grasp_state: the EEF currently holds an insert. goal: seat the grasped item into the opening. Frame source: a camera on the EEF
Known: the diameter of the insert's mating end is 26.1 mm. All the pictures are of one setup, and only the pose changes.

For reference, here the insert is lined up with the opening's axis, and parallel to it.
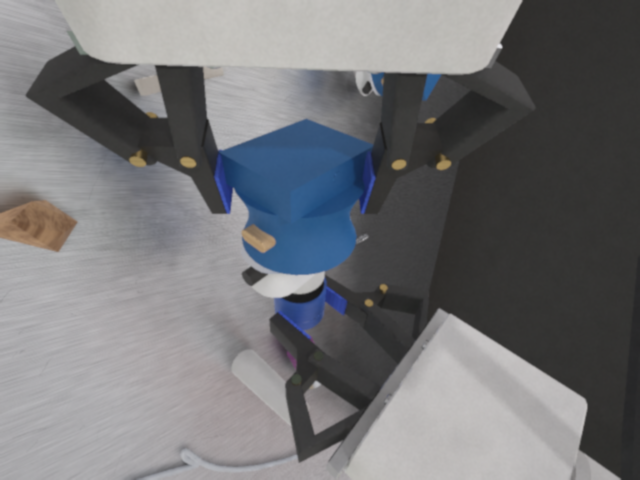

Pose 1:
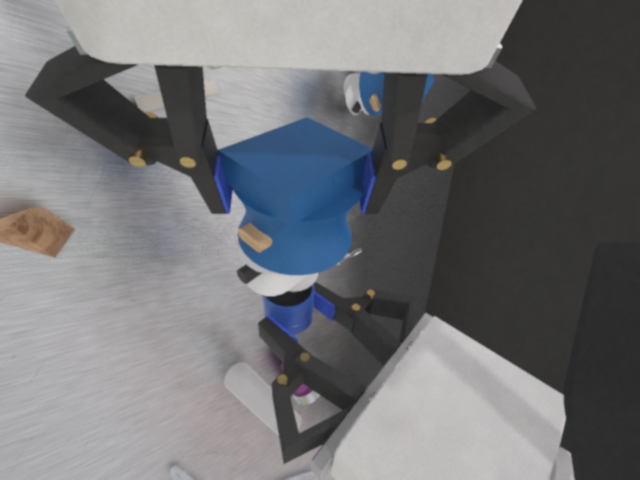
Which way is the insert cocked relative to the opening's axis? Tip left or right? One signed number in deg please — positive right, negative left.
-2.6

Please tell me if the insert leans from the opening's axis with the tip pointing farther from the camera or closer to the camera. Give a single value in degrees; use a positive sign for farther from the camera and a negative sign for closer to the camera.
6.4
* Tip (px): [293, 272]
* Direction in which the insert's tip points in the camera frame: [-0.09, 0.71, 0.69]
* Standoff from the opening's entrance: 13 mm

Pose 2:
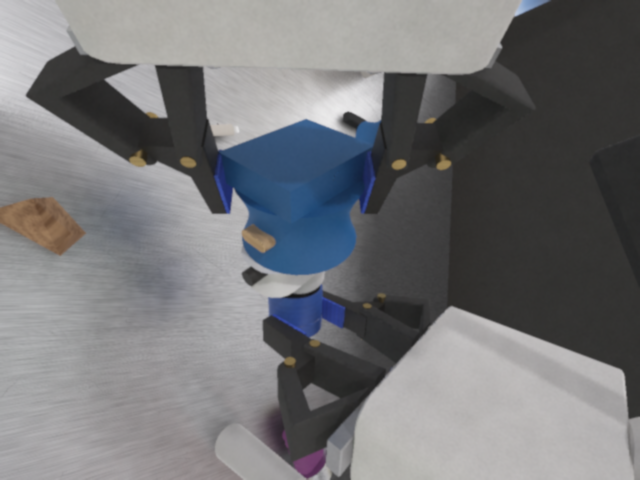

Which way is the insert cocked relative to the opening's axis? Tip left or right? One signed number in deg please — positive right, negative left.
0.0

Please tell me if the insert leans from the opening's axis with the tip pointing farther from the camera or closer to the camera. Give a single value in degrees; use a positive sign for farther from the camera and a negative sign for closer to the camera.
23.1
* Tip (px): [299, 275]
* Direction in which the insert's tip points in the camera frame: [-0.04, 0.74, 0.67]
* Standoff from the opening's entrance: 6 mm

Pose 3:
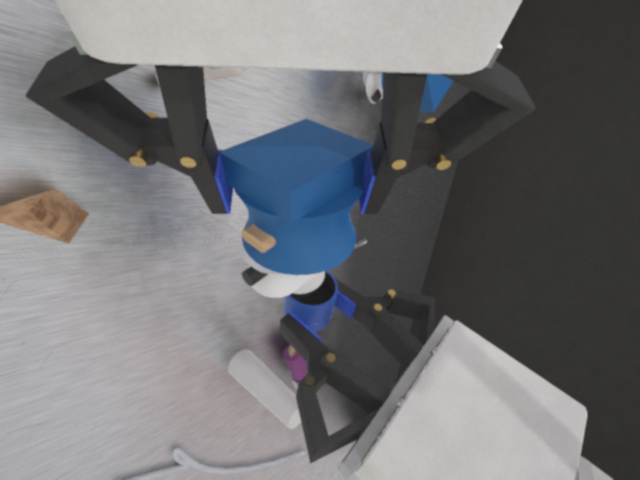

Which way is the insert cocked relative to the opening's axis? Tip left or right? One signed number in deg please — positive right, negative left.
3.5

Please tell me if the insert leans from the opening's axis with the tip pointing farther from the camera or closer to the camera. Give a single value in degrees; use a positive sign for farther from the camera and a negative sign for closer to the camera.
0.6
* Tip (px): [299, 275]
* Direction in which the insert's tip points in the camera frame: [-0.04, 0.74, 0.67]
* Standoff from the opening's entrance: 8 mm

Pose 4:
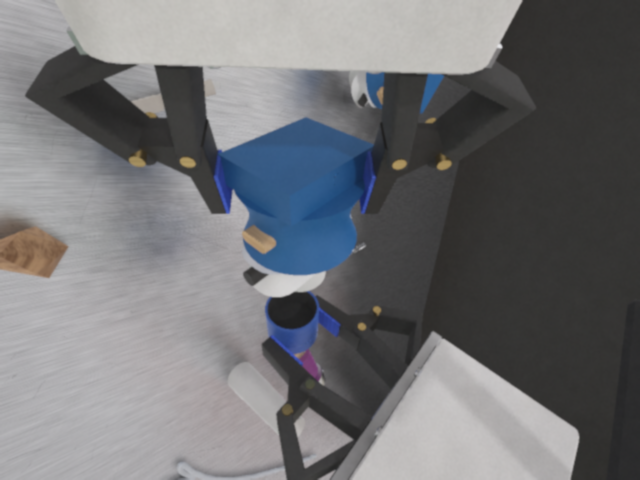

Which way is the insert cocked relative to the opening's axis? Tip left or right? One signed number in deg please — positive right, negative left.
0.4

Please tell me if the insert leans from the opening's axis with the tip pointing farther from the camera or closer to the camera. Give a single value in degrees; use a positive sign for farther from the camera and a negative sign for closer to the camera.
1.2
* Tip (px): [300, 272]
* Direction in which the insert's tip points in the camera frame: [-0.03, 0.72, 0.69]
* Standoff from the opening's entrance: 16 mm

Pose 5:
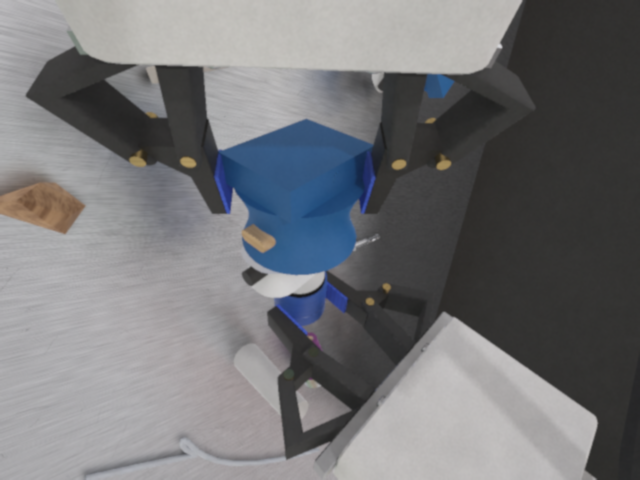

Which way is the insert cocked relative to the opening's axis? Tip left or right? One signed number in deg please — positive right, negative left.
0.0

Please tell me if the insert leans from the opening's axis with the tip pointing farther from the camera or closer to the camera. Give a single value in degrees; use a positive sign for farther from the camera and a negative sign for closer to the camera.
0.0
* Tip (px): [299, 275]
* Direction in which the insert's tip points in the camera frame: [-0.04, 0.74, 0.67]
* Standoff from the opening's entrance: 2 mm

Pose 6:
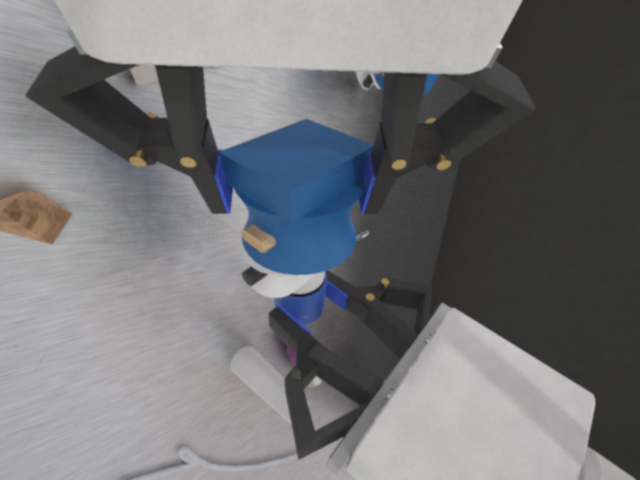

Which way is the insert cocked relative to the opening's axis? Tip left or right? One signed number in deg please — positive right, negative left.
0.0

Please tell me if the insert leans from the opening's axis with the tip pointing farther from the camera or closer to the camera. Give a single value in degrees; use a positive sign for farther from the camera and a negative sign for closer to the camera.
0.0
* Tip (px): [299, 275]
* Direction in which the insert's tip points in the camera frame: [-0.04, 0.74, 0.67]
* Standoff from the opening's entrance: 1 mm

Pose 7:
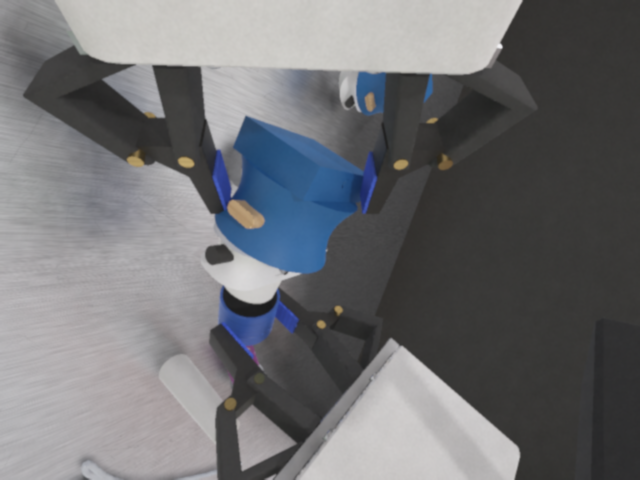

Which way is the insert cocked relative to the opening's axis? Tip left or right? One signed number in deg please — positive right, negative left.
-14.7

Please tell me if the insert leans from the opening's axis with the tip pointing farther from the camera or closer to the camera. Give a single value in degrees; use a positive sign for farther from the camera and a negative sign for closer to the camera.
-14.8
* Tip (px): [247, 285]
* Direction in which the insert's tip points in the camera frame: [-0.47, 0.81, 0.36]
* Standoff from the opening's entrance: 7 mm
